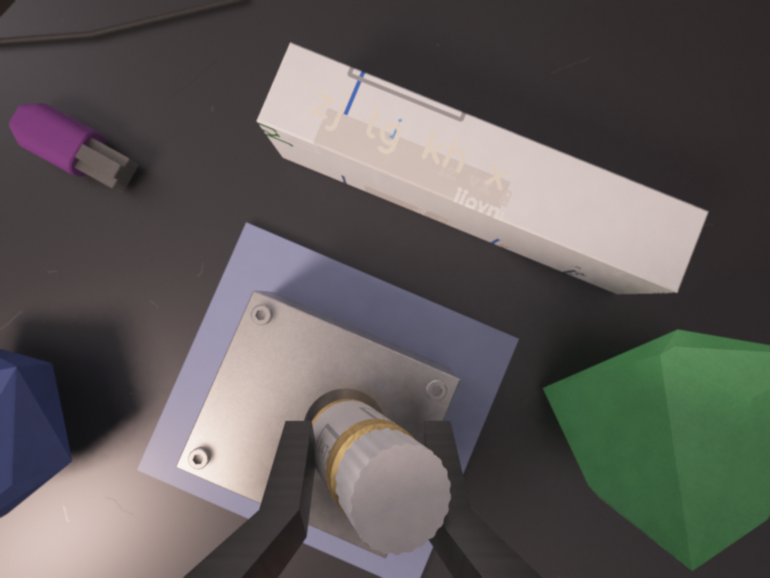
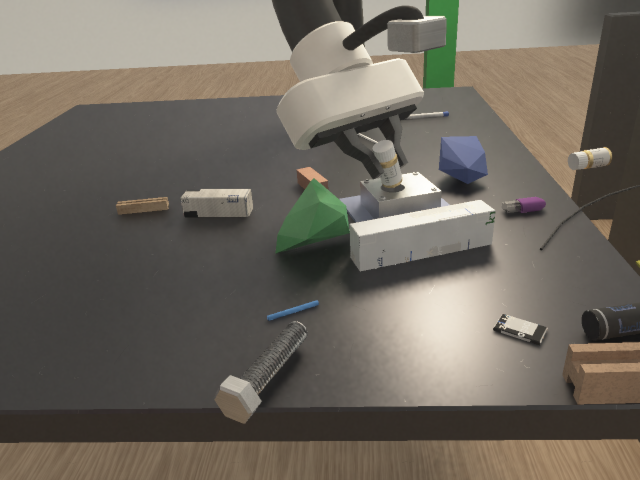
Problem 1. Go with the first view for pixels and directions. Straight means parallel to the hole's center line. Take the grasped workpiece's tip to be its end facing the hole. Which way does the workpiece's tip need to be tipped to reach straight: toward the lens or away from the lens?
Toward the lens, by 7°.
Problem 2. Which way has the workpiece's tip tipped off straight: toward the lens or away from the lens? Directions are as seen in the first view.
Away from the lens, by 7°.
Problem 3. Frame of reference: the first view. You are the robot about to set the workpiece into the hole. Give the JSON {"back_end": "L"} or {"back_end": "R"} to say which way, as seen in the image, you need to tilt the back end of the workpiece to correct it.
{"back_end": "L"}
